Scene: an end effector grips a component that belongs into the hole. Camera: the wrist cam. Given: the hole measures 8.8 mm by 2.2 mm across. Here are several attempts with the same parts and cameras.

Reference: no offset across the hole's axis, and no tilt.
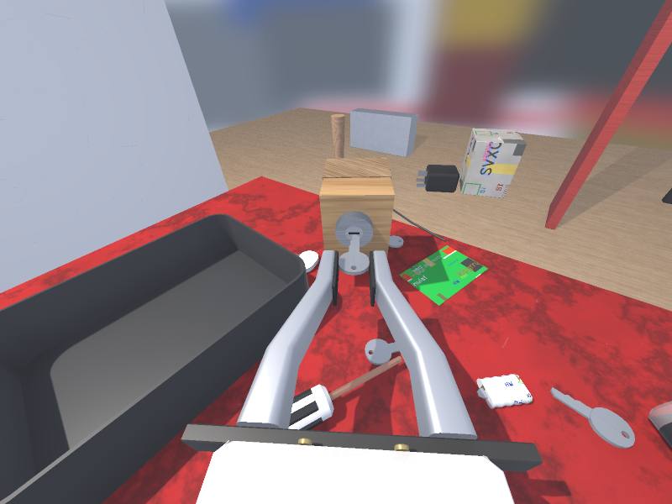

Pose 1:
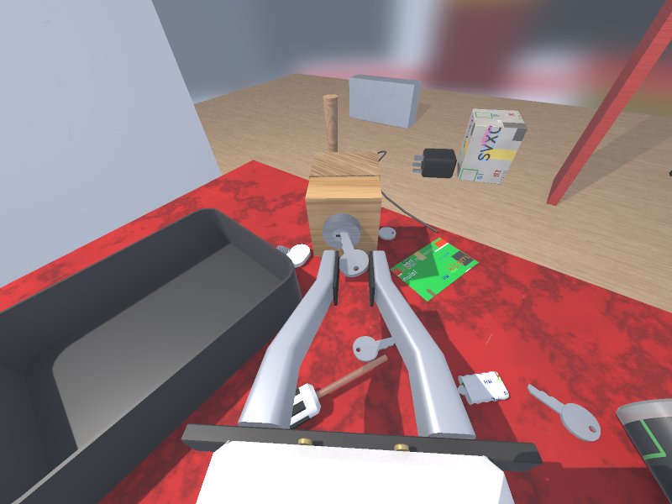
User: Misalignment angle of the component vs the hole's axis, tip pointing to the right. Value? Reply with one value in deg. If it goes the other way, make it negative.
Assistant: -17

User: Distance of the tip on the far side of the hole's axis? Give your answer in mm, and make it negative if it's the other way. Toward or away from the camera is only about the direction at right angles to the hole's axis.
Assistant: -3
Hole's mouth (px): (341, 235)

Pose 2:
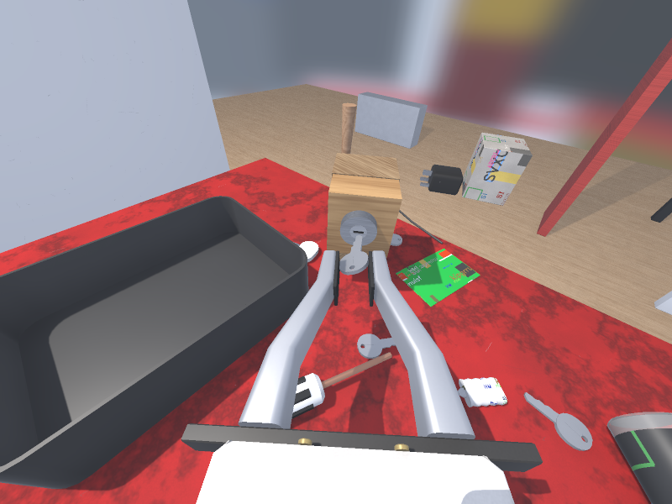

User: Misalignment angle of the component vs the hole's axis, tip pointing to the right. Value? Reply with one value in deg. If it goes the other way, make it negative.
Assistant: 4

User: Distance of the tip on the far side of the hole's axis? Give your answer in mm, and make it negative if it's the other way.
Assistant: -2
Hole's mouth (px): (358, 232)
